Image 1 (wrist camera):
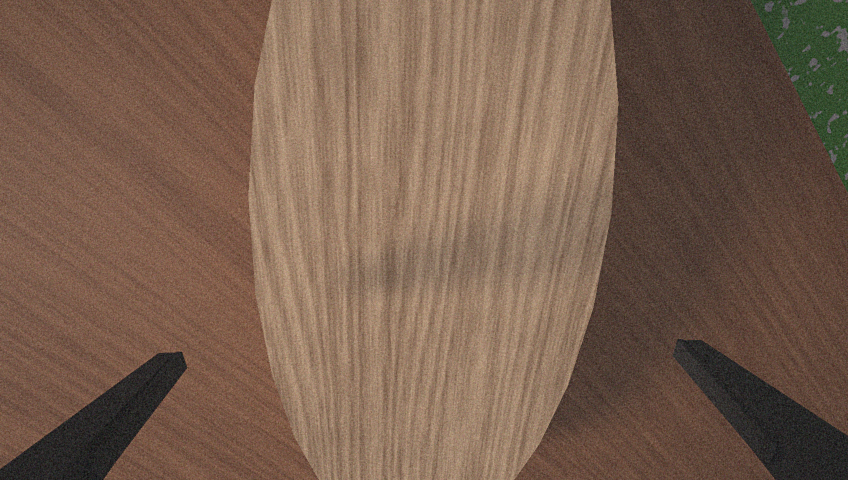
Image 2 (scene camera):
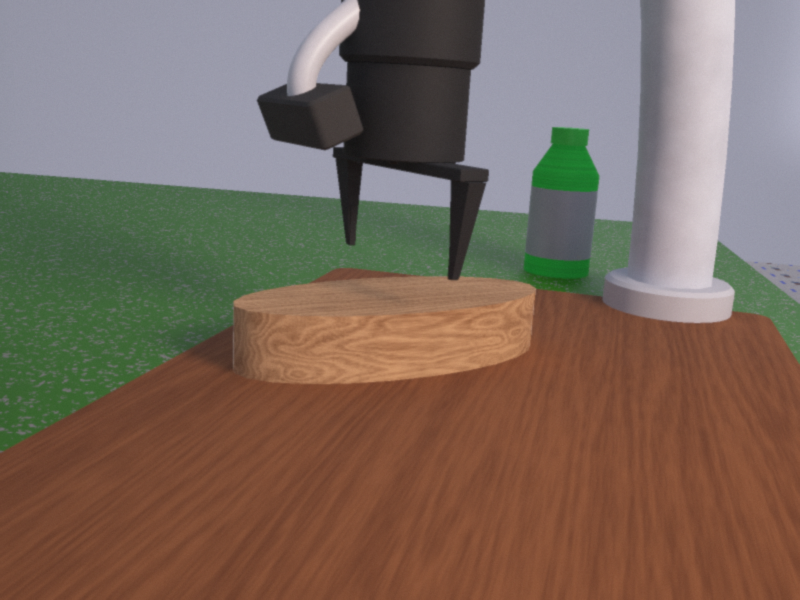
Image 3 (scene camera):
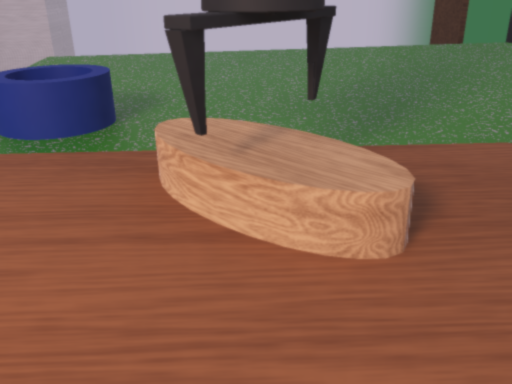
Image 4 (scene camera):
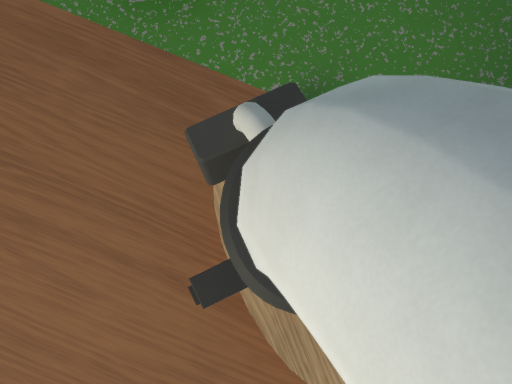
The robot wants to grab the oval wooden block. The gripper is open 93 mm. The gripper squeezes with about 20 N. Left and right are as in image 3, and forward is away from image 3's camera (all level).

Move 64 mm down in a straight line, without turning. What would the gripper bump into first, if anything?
The table
